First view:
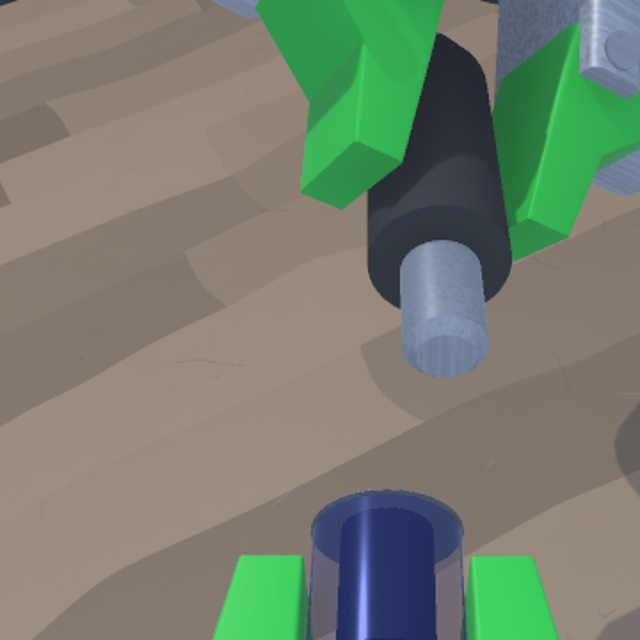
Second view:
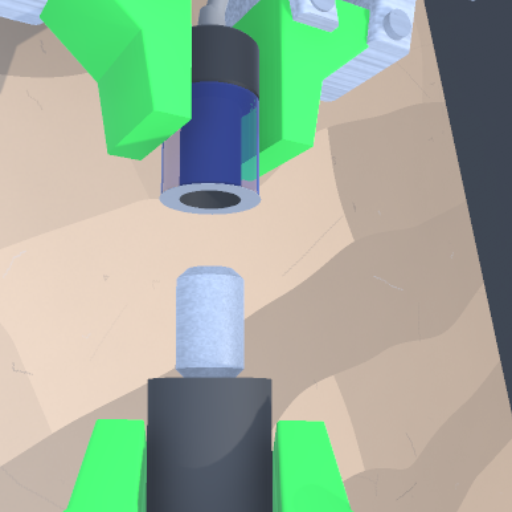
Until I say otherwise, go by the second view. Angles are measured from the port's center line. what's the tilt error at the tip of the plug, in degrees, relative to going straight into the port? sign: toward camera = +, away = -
+2°
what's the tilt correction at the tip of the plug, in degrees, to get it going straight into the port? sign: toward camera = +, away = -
-2°
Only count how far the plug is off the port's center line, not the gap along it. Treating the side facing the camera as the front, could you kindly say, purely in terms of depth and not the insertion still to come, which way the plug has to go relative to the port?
Toward the back
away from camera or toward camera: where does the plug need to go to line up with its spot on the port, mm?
away from camera, 12.7 mm
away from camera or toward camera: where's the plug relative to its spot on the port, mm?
toward camera, 12.7 mm
